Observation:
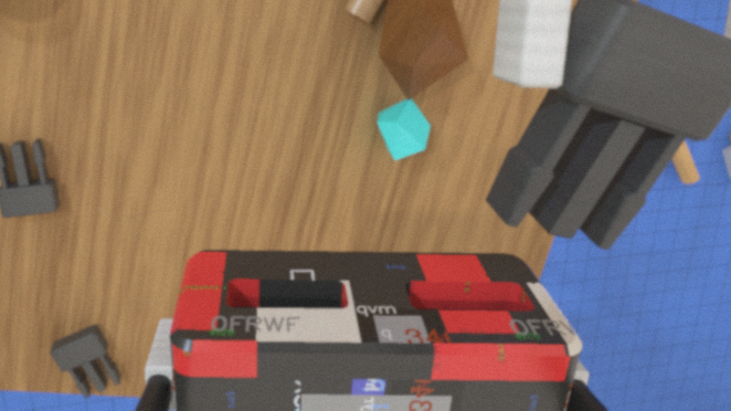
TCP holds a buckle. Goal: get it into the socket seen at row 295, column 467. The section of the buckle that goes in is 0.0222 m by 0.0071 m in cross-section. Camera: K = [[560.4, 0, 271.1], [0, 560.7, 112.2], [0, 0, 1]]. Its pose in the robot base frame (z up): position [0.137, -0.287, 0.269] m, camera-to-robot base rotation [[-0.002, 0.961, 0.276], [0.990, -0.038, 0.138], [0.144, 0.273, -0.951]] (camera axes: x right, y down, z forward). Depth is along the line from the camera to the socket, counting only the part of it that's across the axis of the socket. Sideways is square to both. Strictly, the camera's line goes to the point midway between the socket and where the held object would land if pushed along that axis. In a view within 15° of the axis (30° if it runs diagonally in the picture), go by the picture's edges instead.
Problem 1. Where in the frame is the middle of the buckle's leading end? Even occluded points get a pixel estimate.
(546, 224)
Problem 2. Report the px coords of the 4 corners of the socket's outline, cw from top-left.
(403, 281), (518, 282), (537, 311), (413, 309)
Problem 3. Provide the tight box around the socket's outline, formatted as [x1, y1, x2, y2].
[403, 281, 537, 311]
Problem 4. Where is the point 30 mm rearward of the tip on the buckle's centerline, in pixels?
(653, 55)
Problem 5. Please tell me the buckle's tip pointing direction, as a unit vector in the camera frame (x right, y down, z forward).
[-0.33, 0.87, 0.35]
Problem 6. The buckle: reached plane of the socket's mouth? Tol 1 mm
No
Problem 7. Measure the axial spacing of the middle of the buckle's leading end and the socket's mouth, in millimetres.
23.8 mm
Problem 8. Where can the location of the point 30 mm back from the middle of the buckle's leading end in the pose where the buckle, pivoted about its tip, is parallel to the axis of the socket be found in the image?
(585, 42)
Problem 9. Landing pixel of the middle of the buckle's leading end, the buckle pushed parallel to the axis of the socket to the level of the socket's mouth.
(521, 341)
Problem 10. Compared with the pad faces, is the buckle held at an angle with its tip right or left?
Left
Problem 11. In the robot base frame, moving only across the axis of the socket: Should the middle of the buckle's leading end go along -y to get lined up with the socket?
Yes
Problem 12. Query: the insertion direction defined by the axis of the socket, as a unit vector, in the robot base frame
[1.00, 0.00, -0.08]
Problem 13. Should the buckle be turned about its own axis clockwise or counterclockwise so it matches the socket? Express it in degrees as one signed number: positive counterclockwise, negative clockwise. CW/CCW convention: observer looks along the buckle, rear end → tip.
-8
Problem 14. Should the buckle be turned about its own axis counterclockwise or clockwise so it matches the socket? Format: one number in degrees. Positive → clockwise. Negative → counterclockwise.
8
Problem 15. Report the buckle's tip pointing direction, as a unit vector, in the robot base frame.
[0.94, -0.31, -0.15]
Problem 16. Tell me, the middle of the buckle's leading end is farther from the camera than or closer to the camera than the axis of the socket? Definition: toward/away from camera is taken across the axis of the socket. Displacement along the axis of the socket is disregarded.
Closer
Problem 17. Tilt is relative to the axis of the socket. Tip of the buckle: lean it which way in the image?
Right
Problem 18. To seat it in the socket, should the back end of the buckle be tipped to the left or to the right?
left
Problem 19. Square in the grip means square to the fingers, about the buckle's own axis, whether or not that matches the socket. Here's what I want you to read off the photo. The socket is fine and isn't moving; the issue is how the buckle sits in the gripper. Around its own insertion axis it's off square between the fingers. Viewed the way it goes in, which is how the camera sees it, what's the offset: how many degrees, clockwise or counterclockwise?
8 degrees counterclockwise
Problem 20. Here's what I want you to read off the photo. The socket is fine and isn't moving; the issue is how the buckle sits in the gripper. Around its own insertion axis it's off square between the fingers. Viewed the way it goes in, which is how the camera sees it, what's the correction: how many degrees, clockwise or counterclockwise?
8 degrees clockwise
